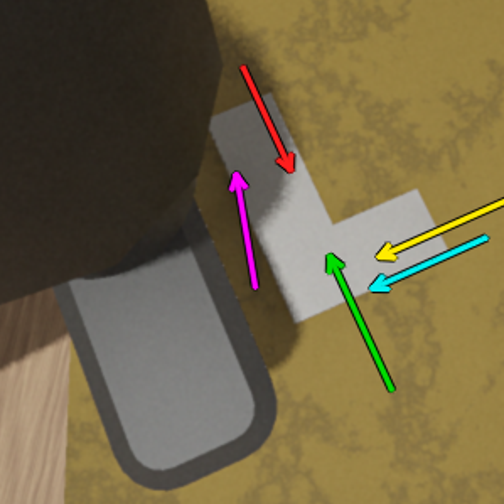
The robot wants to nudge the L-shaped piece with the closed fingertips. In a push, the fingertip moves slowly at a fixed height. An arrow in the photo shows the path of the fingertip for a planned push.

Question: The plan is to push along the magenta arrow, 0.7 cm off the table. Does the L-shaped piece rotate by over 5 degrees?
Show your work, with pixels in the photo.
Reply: The push goes from (255, 287) to (236, 174).
In the photo, it goes mostly up.
The center of mass is at (313, 216).
The push's line passes left of the center of mass.
Pushing up, left of the center of mass, turns it clockwise.
Answer: Yes.
